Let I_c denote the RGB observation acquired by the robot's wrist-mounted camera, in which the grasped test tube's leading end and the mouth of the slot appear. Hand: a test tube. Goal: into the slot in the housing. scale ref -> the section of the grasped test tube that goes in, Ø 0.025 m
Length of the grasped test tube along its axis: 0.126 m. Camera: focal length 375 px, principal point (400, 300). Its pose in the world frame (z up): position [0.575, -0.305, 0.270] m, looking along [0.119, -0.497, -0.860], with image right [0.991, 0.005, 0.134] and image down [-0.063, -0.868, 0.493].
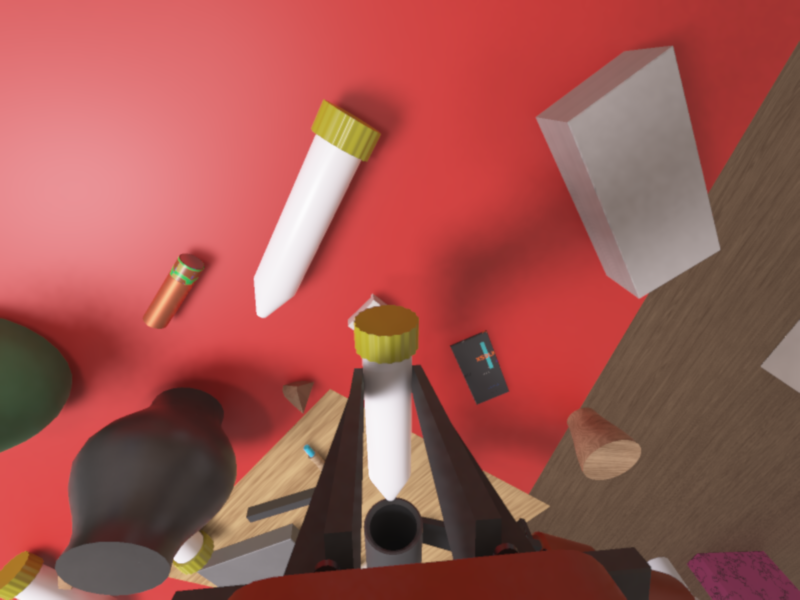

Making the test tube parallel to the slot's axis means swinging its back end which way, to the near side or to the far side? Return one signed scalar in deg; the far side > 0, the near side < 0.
0
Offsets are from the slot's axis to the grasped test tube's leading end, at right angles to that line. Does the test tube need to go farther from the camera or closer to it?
Closer to the camera, by 16.1 mm.
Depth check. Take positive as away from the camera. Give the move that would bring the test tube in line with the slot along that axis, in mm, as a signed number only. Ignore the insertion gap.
-16.1
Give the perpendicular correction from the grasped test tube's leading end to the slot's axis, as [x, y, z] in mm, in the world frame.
[-0.2, 1.1, 16.1]
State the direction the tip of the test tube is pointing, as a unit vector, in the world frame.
[0.00, -1.00, 0.07]
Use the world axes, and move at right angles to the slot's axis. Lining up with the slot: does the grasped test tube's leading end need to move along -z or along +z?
+z
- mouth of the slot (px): (393, 524)
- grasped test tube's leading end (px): (390, 496)
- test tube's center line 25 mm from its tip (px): (389, 467)
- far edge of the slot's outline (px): (392, 502)
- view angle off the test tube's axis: 36 deg
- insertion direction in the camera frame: [0.00, 0.90, 0.44]
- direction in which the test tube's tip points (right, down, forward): [0.00, 0.90, 0.44]
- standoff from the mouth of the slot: 2.9 mm
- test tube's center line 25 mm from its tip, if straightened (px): (389, 467)
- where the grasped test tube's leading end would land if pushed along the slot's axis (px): (390, 499)
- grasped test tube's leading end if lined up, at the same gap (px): (393, 520)
